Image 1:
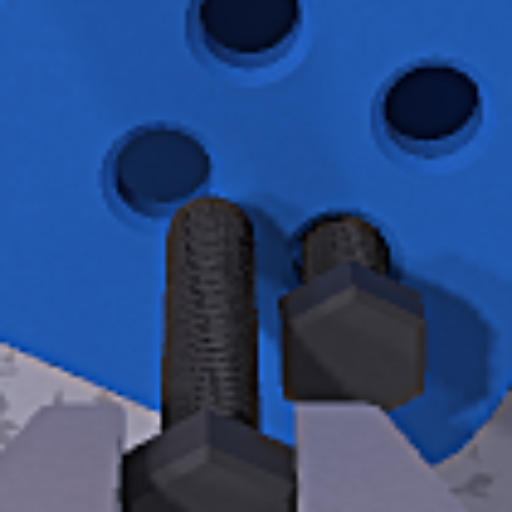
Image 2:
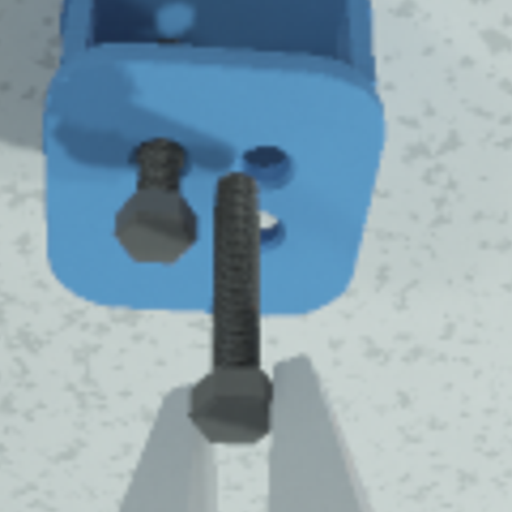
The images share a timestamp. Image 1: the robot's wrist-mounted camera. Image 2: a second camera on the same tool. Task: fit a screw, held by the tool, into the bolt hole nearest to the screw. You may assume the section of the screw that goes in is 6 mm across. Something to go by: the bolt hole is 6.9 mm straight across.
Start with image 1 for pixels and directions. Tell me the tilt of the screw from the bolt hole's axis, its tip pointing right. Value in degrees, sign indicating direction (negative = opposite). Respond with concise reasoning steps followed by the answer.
Tip at [210, 233]
30 mm back along its center line: [210, 458]
If it were straight, that would be at [211, 459]
The difference has a component of 0.6 px left
At about 17.79 px/mm, that's 0.6 / 17.79 = 0.0 mm
Its back end leans asin(0.0 / 30) = 0° that way
So: 0

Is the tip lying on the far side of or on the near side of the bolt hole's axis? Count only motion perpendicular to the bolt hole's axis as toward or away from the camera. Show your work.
Image 1: tip at [210, 233], bolt hole at [163, 180]
Image 2: tip at [236, 186], bolt hole at [265, 168]
Let g be the gap along the axis, d the offset away from image 1's camera, and s the offset to the right in image 1
s ≈ 3.3 mm
In image 1 it looks 3.5 mm out along the axis: 0.4 g + 0.91 d - 0.02 s = 3.5
In image 2 it looks 2.3 mm out along the axis: 0.69 g - 0.68 d + 0.25 s = 2.3
Solving: g = 4.2 mm, d = 2.1 mm
So: far side
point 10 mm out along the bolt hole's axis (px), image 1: [160, 242]
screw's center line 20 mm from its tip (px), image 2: [236, 302]
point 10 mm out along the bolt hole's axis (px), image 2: [265, 221]
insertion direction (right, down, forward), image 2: [0.00, -0.81, 0.58]
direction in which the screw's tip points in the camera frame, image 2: [0.00, -0.81, 0.58]
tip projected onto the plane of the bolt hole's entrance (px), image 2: [236, 164]
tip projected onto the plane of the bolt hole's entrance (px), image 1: [210, 207]

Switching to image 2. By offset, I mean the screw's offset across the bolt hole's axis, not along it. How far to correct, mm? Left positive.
-3.8 mm

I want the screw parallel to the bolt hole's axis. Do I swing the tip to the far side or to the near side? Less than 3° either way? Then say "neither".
neither
